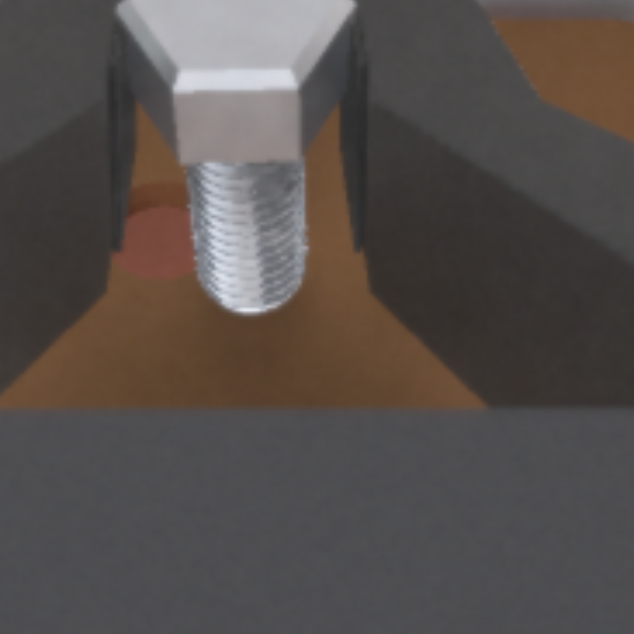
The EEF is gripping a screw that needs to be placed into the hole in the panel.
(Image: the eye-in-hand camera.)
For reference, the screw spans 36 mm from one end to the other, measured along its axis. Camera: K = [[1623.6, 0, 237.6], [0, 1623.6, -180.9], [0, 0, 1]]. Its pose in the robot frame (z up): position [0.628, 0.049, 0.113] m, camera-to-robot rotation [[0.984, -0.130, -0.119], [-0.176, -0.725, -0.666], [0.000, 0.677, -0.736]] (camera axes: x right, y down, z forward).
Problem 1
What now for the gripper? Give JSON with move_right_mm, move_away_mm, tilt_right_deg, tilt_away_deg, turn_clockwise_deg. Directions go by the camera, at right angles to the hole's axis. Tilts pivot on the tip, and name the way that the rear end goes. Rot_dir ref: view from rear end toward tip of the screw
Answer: {"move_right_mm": -8.1, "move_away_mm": 4.9, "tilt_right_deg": 2, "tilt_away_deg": 0, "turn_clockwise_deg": 0}
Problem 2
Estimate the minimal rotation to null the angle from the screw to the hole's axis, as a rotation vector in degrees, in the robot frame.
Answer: [0, 0, -2]
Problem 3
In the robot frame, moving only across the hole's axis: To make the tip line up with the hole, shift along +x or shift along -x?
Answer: -x
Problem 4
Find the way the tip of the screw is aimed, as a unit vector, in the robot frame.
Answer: [-0.14, -0.99, 0.00]
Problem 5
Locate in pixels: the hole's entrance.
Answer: (161, 229)
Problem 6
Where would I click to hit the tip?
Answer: (251, 266)
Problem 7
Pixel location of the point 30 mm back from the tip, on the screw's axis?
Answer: (238, 52)
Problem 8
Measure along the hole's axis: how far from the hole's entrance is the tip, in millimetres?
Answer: 1.2 mm
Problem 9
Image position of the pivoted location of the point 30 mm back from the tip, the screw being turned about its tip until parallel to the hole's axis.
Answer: (254, 52)
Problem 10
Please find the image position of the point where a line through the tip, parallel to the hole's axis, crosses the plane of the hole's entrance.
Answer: (251, 273)
